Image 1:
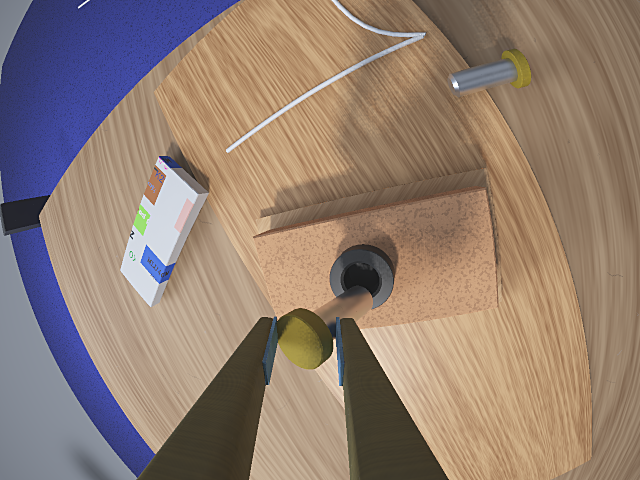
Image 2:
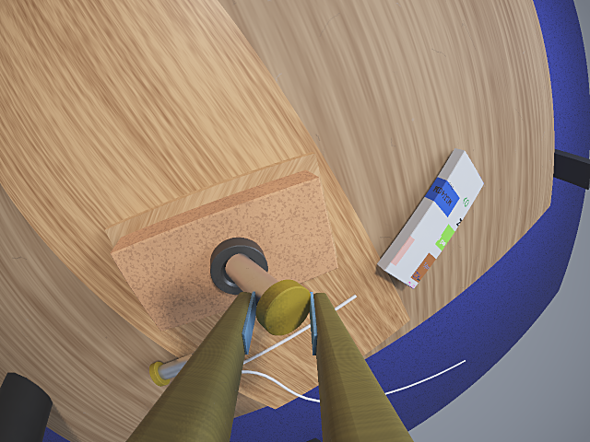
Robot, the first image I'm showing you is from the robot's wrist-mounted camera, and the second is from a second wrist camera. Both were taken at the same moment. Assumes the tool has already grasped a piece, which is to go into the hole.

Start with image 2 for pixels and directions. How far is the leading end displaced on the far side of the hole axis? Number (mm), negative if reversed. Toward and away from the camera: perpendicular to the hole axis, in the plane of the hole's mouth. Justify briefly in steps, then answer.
Image 2: leading end at [236, 264], hole at [239, 271]
Image 1: leading end at [361, 298], hole at [361, 281]
Let g be the gap along the axis, d the offset away from image 2's camera, and s the offset to the right in image 2
s ≈ -0.9 mm
In image 2 it looks -4.0 mm out along the axis: 0.53 g + 0.84 d = -4.0
In image 1 it looks 7.5 mm out along the axis: 0.38 g - 0.85 d + 0.37 s = 7.5
Solving: g = 4.1 mm, d = -7.4 mm
Answer: -7.4

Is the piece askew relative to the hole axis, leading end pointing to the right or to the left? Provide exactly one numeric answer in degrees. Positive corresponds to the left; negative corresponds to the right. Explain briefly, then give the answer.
Leading end at [236, 264]
30 mm back along its center line: [265, 291]
If it were straight, that would be at [243, 299]
The difference has a component of 23.7 px to the right
At about 2.25 px/mm, that's 23.7 / 2.25 = 10.5 mm
Its rear end leans asin(10.5 / 30) = 20° that way, so its leading end points to the left
Answer: +20
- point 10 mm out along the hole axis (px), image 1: [357, 288]
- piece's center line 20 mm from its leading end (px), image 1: [339, 314]
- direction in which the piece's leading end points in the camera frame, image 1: [0.60, -0.20, 0.77]
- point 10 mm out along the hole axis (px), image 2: [241, 281]
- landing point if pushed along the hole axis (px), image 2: [235, 261]
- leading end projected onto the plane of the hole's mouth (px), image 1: [363, 294]

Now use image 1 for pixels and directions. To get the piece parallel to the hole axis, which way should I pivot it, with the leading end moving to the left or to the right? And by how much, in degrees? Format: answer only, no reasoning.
19° left

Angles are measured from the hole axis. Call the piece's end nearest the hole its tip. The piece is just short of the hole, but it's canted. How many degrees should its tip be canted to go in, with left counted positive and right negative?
+19°
